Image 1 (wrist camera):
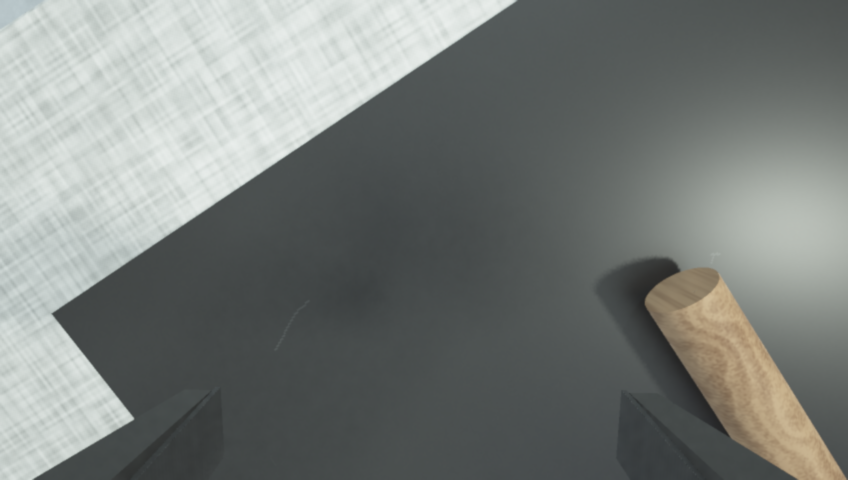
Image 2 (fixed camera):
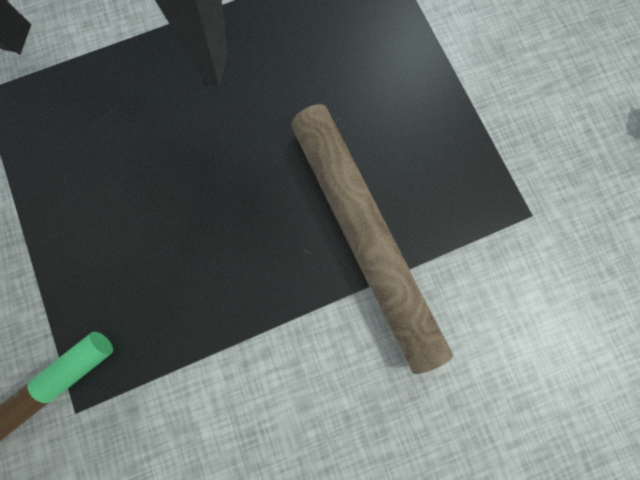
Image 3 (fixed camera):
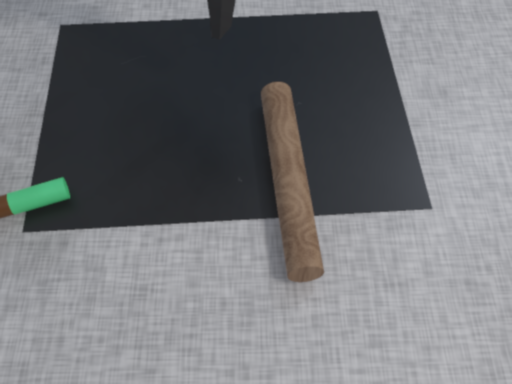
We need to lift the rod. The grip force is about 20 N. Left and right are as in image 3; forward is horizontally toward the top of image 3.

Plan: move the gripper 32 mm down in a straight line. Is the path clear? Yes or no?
Yes
